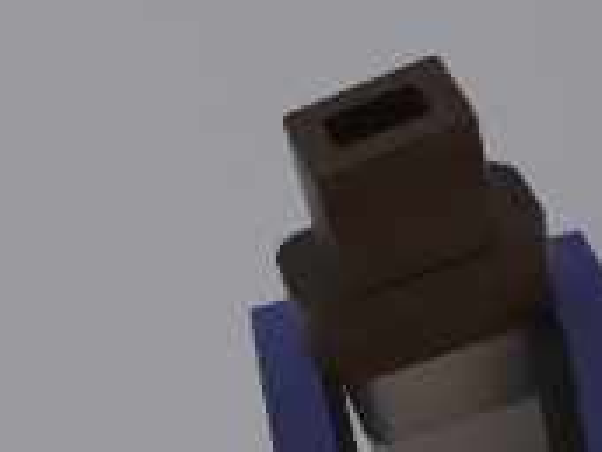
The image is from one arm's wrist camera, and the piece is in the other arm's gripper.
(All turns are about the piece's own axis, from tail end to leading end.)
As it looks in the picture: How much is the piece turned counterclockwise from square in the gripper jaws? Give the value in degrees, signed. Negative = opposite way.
8.1
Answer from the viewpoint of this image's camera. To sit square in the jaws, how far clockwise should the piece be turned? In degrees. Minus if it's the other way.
8.1
